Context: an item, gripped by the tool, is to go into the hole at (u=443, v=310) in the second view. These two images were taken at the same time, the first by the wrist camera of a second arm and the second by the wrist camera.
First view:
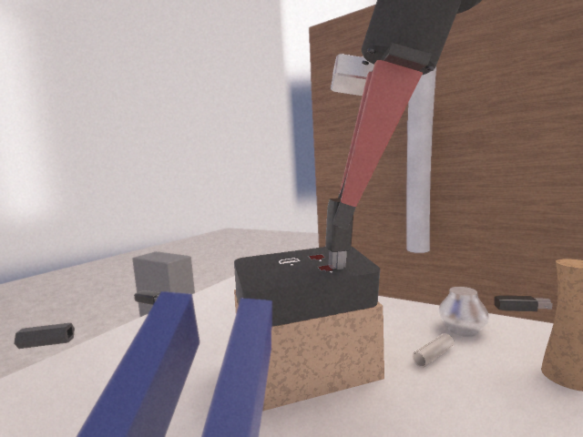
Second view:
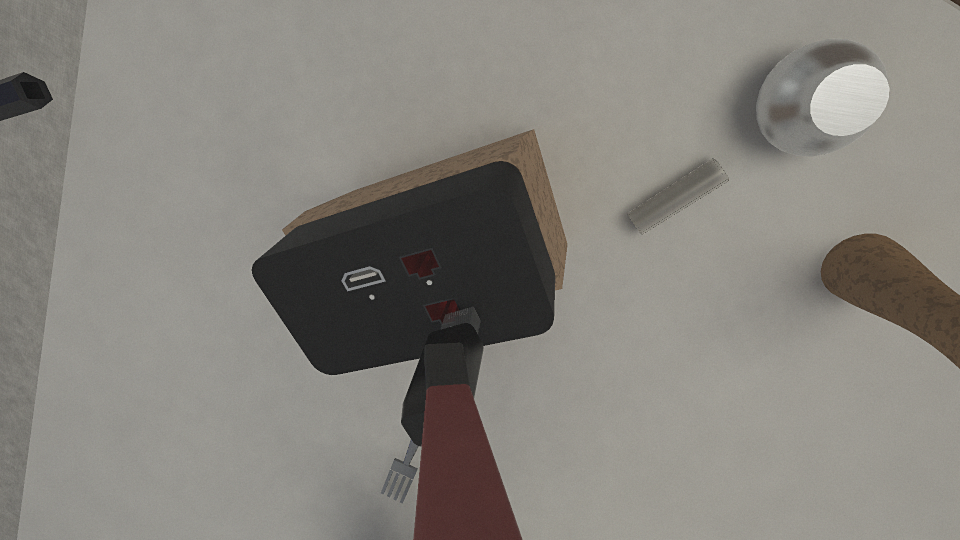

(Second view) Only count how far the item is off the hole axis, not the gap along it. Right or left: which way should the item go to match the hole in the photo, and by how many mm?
Left, 7.9 mm
